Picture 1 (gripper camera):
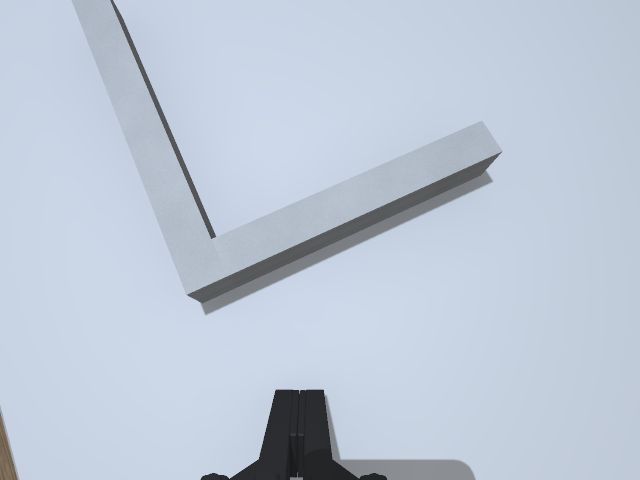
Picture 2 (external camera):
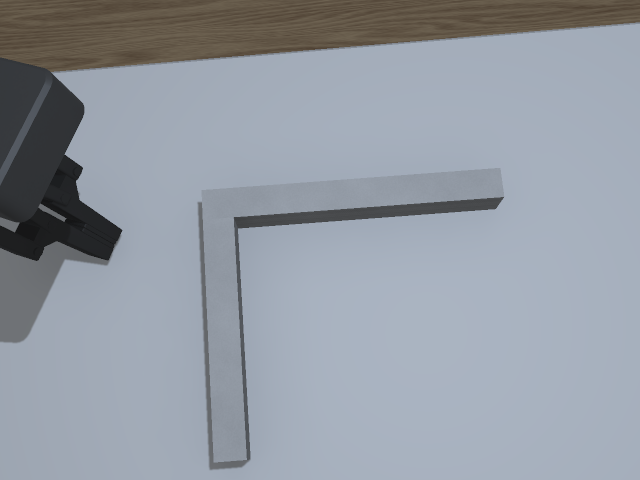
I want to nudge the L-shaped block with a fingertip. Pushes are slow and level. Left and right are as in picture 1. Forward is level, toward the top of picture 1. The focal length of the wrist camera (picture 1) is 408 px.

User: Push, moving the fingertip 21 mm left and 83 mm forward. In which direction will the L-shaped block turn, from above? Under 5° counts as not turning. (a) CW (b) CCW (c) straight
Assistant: c
